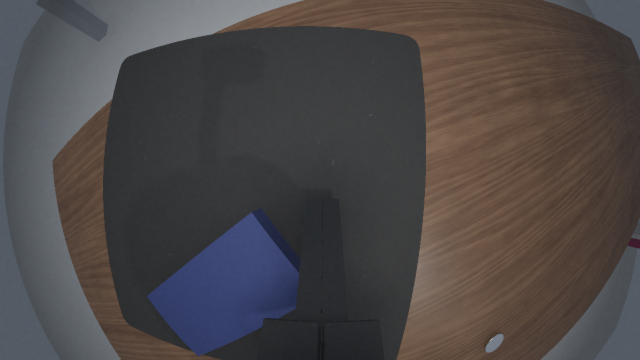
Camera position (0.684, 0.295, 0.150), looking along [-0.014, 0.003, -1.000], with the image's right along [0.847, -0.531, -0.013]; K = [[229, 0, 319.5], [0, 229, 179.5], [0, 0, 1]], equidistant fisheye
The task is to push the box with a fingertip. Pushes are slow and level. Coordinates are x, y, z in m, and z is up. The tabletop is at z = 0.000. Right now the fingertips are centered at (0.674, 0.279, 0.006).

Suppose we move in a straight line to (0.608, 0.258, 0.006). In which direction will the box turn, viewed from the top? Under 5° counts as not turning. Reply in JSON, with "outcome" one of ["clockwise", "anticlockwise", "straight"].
{"outcome": "clockwise"}

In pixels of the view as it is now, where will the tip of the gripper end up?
(258, 282)

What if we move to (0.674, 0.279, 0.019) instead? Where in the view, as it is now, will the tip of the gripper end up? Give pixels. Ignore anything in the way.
(322, 211)
